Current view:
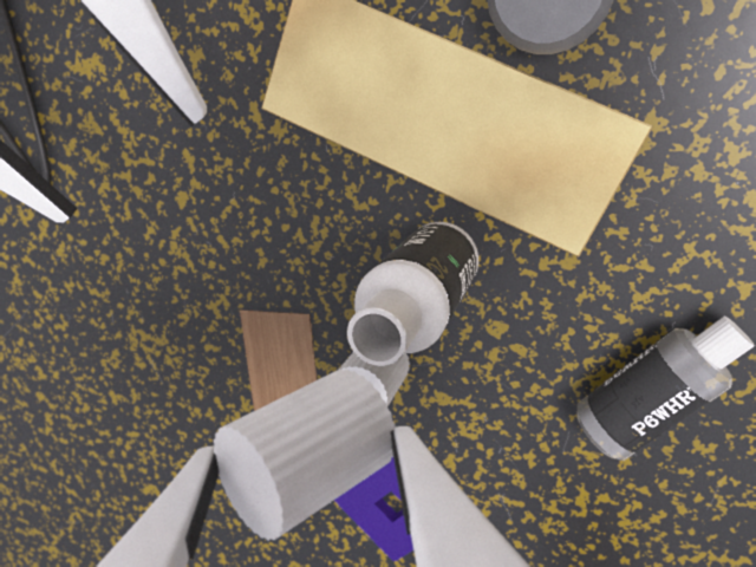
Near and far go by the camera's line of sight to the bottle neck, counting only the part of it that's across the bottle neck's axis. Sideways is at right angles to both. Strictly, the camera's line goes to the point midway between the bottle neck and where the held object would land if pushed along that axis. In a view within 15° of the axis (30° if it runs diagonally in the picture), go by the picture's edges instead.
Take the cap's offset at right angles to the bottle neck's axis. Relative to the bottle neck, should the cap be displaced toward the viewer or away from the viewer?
Toward the viewer

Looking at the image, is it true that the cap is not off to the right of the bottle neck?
No

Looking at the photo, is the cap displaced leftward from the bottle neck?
No

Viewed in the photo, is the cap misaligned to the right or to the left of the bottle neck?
Right

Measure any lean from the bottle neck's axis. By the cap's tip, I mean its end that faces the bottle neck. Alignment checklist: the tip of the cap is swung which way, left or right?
right

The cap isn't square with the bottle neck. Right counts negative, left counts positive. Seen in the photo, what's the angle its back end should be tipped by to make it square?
-21°

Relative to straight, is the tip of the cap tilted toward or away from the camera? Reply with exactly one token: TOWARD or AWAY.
TOWARD

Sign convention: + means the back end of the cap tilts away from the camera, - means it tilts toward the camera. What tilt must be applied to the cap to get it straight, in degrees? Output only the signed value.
-17
